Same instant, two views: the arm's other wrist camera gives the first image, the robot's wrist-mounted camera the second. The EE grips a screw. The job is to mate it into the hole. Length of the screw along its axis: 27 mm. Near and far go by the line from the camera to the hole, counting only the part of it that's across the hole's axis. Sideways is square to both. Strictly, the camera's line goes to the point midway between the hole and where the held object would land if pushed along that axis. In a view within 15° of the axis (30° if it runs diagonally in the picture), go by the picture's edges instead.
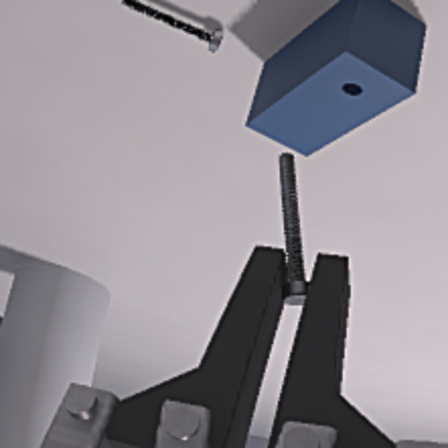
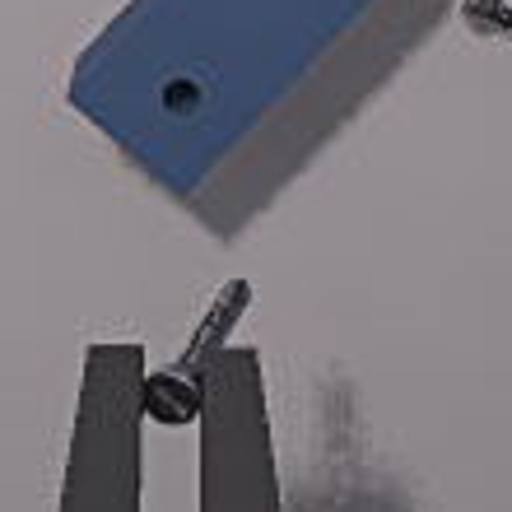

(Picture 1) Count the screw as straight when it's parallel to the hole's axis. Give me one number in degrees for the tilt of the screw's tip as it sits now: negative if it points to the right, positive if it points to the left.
+15°
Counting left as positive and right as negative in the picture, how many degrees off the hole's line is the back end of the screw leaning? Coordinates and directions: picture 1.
-15°
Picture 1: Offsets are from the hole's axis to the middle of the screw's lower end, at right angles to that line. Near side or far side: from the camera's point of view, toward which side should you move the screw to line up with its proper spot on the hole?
Far side
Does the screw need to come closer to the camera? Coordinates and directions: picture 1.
No.
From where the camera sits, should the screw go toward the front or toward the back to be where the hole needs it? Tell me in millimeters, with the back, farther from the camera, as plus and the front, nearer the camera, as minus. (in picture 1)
+12 mm
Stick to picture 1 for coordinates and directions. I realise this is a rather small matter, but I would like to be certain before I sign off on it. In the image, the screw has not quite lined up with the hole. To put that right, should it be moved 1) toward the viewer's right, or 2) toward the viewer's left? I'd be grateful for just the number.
1
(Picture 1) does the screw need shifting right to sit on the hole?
yes
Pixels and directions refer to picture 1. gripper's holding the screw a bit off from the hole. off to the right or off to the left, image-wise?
to the left
